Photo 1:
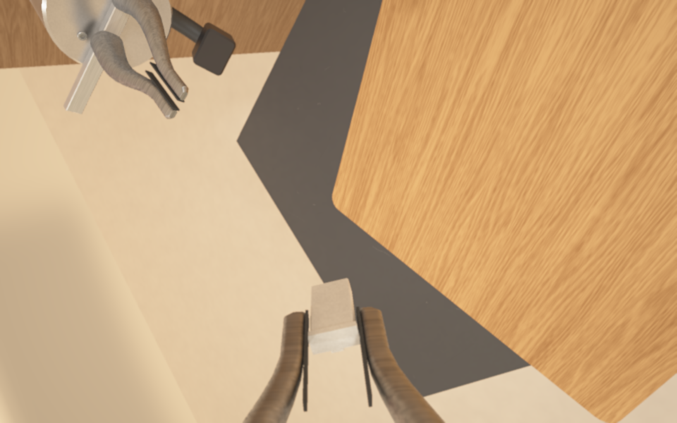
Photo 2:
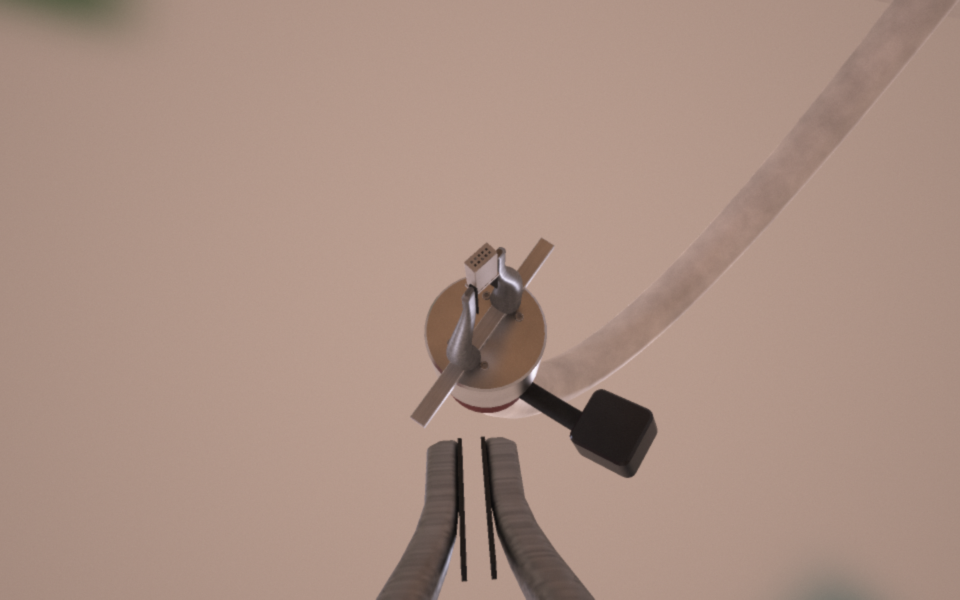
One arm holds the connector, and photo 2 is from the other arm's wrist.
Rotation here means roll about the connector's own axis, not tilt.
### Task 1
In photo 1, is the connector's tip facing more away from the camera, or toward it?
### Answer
Away
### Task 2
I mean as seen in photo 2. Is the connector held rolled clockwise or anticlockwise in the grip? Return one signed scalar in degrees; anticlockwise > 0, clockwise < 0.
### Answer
-11.2
